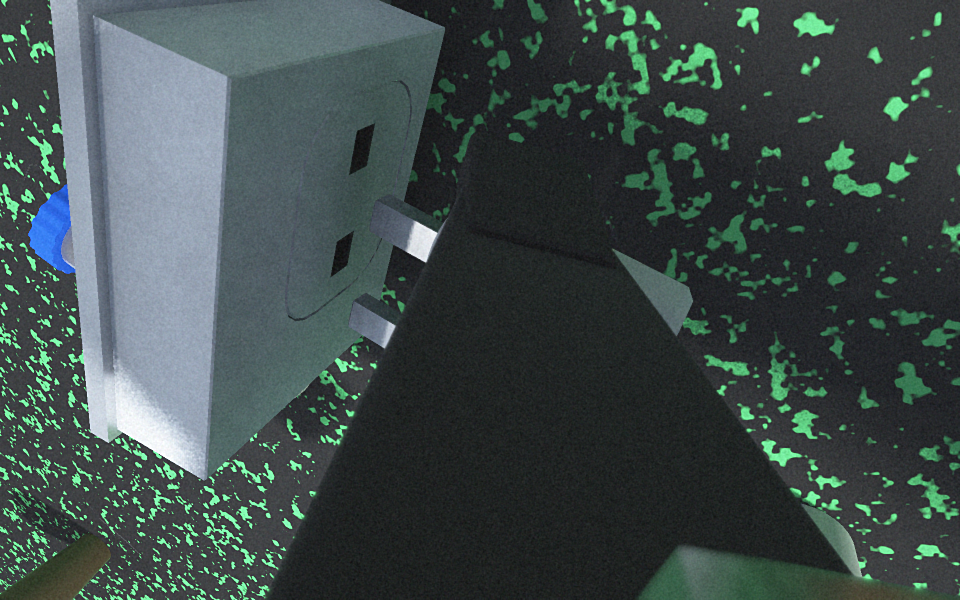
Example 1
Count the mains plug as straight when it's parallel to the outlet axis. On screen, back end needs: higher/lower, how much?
Higher, 3°
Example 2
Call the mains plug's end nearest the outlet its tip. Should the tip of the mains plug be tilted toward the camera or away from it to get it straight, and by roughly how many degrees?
Toward the camera, 4°
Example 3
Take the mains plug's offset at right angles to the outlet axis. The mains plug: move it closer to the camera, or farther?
Closer
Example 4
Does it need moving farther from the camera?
No.
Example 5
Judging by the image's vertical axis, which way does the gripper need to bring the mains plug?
Up
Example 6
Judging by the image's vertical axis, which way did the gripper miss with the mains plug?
Down
